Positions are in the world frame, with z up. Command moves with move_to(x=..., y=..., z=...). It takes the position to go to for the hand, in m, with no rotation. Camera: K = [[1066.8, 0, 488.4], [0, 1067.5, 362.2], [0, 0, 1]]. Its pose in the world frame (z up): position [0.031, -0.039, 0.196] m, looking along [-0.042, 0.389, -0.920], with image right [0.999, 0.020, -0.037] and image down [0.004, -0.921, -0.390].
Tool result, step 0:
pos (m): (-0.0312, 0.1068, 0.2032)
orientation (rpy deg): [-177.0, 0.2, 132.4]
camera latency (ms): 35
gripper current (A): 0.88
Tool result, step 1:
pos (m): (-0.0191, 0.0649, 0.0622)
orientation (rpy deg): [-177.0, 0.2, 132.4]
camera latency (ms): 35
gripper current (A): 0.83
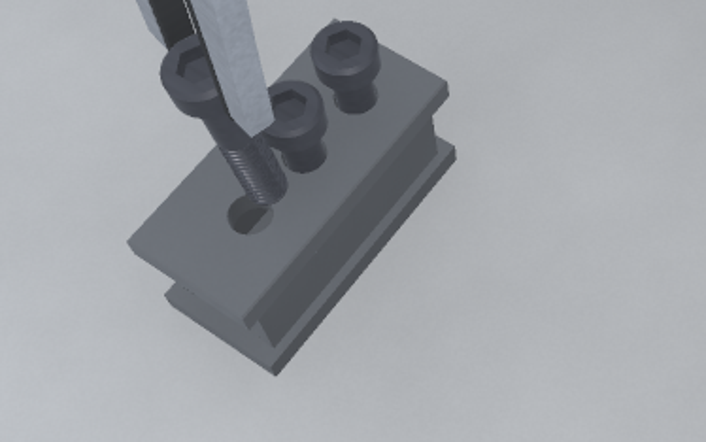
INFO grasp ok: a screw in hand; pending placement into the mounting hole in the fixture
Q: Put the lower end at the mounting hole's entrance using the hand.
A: move_to(x=-0.0226, y=0.0612, z=0.0590)
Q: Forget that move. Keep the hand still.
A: move_to(x=-0.0191, y=0.0649, z=0.0622)
